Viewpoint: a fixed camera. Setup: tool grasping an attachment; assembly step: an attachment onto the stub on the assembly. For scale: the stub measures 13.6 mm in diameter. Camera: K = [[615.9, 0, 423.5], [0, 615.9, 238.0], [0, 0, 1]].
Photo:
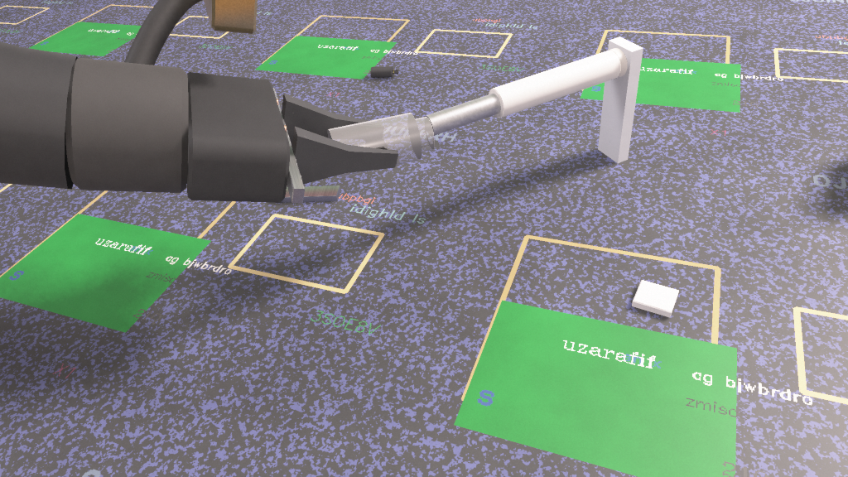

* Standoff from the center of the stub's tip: 1.6 mm
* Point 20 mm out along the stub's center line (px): (400, 135)
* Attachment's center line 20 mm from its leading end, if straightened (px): (400, 143)
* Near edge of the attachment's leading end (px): (433, 131)
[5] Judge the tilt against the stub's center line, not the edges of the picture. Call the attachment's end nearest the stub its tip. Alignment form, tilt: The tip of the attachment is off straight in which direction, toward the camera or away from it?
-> The tip is off straight by 5° toward the camera.
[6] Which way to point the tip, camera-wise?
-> Away from the camera.
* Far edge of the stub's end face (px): (425, 127)
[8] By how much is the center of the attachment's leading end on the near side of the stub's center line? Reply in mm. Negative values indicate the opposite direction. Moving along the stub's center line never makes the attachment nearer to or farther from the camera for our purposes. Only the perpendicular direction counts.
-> 2.0
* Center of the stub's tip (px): (428, 126)
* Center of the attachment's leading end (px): (429, 133)
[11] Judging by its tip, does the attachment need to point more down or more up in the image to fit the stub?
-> up
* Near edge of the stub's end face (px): (432, 124)
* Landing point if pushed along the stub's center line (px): (431, 132)
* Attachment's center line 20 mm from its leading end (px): (399, 139)
